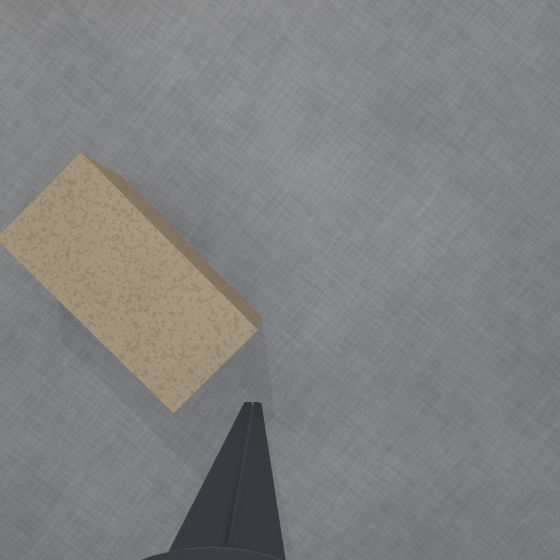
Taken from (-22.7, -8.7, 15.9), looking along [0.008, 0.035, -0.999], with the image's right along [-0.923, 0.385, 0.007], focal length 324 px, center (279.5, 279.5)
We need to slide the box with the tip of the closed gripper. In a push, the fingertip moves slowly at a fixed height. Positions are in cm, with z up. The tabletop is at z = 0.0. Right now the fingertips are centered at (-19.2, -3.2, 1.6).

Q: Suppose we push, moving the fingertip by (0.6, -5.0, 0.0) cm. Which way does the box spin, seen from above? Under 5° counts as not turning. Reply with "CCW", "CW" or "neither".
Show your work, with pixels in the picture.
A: The push goes from (252, 411) to (196, 314).
In the picture, it goes mostly up.
The center of mass is at (144, 282).
The push's line passes right of the center of mass.
Pushing up, right of the center of mass, turns it counterclockwise.
Answer: CCW

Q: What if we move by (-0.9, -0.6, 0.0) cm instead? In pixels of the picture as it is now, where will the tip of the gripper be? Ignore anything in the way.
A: (267, 391)

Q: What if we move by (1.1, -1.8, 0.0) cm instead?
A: (213, 383)

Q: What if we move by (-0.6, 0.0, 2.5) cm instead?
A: (262, 435)

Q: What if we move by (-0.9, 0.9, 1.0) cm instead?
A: (279, 432)
